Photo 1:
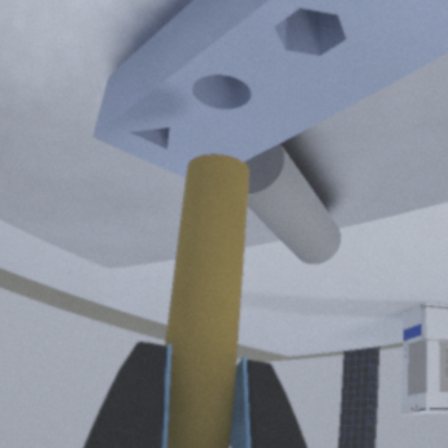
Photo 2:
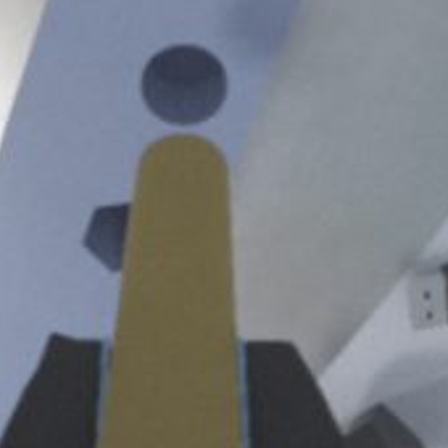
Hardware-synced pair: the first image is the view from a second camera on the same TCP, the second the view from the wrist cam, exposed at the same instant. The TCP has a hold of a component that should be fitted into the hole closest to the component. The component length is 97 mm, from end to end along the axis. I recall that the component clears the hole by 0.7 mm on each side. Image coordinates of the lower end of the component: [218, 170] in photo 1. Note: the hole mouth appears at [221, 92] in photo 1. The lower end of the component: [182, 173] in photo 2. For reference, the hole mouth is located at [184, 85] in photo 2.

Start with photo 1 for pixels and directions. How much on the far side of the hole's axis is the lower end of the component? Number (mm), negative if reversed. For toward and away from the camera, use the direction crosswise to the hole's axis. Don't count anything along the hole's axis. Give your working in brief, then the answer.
Photo 1: tip at [218, 170], hole at [221, 92]
Photo 2: tip at [182, 173], hole at [184, 85]
Let g be the gap along the axis, d the offset away from photo 1's camera, and s the offset to the right in photo 1
s ≈ 1.6 mm
In photo 1 it looks 19.1 mm out along the axis: 0.82 g + 0.57 d = 19.1
In photo 2 it looks 14.8 mm out along the axis: 0.35 g - 0.91 d + 0.24 s = 14.8
Solving: g = 27.1 mm, d = -5.4 mm
Answer: -5.4
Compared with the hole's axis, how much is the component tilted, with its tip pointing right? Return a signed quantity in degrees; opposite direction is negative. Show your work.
Tip at [218, 170]
50 mm back along its center line: [198, 372]
If it were straight, that would be at [192, 373]
The difference has a component of 6.3 px right
At about 4.76 px/mm, that's 6.3 / 4.76 = 1.3 mm
Its back end leans asin(1.3 / 50) = 1° that way, so its tip points left
Answer: -1
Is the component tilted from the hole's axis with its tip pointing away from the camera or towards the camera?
Away
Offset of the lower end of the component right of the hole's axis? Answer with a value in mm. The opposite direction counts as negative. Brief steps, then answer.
Tip at [218, 170], hole at [221, 92]
Gap along the axis ≈ 27.1 mm
Pushed straight in, it lands at [228, 81]
Its miss has a component of 5.6 px right
Scale that way ≈ 3.62 px/mm
Offset = 5.6 / 3.62 = 1.5 mm
Answer: +1.5
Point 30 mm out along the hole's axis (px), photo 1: [209, 189]
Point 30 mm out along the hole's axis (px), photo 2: [183, 149]
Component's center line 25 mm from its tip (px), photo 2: [178, 255]
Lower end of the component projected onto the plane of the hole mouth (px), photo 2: [183, 113]
